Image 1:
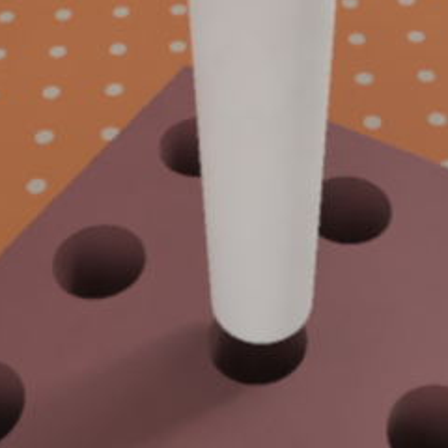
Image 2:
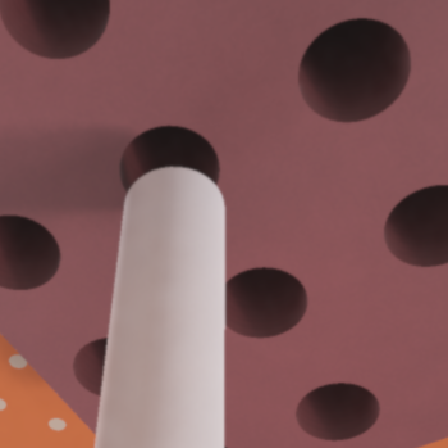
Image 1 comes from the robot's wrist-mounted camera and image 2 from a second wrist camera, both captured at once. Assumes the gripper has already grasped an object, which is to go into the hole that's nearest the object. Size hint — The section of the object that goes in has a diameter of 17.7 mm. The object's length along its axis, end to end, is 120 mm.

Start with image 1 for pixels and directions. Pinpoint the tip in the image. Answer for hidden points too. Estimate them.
(261, 300)
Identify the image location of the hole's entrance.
(257, 340)
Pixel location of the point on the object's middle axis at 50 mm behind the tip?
(261, 108)
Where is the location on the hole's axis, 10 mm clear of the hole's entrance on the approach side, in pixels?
(256, 309)
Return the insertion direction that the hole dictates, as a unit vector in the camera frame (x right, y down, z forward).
[0.01, 0.69, 0.72]
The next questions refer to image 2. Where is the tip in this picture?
(174, 206)
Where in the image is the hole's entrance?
(169, 171)
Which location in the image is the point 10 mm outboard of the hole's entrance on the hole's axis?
(168, 200)
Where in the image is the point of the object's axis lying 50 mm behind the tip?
(161, 418)
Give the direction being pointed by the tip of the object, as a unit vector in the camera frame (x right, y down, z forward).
[0.09, -0.72, 0.69]
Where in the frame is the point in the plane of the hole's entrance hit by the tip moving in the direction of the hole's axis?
(175, 170)
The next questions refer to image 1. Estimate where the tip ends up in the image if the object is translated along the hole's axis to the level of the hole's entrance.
(262, 337)
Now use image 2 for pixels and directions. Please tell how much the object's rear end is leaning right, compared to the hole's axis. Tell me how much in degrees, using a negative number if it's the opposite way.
-1
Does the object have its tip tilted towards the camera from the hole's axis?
Yes
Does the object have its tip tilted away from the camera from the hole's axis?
No
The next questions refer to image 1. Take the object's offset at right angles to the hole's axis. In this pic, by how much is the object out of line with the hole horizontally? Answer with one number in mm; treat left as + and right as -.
-1.0 mm
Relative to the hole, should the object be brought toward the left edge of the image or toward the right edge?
It should be brought toward the left edge.
